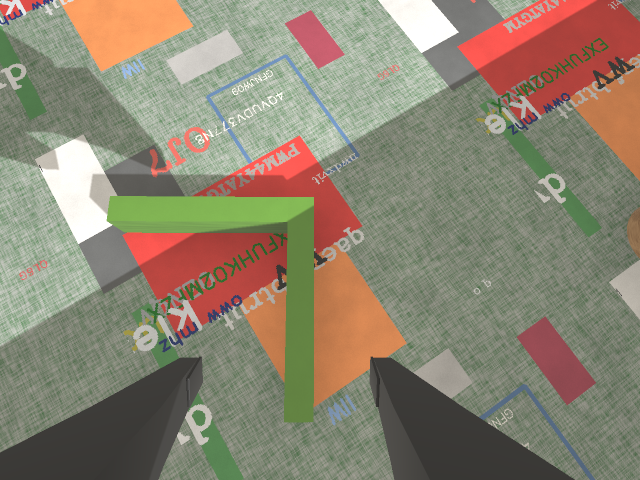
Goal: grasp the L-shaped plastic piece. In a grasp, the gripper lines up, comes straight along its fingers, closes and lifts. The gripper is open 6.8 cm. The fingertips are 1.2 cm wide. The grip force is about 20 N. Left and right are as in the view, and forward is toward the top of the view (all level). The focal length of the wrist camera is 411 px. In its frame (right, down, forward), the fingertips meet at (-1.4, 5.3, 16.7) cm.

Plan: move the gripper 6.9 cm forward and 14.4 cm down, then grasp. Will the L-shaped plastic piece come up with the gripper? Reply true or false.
true
